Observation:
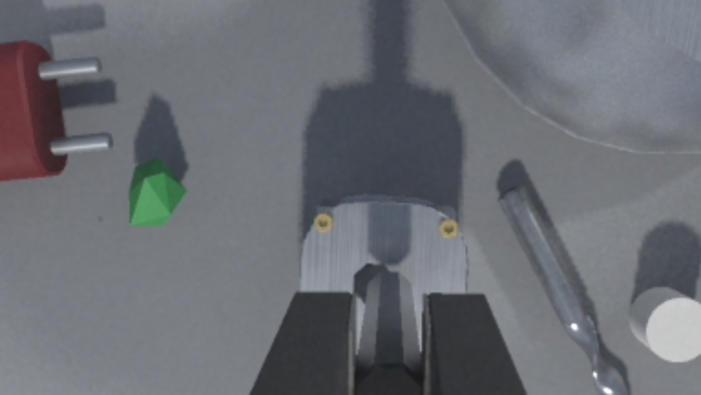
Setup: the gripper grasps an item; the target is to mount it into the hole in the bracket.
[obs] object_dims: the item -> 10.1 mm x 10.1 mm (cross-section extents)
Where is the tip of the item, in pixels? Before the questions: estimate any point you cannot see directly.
[389, 291]
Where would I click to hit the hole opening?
[374, 284]
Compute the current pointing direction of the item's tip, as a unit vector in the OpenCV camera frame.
[0.03, -0.17, 0.98]
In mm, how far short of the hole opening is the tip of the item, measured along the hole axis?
Unclear from nearly end-on: probably 0 to 14 mm. A side view would settle it.
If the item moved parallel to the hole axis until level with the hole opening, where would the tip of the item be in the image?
[389, 285]
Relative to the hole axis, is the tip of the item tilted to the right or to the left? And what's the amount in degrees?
0°
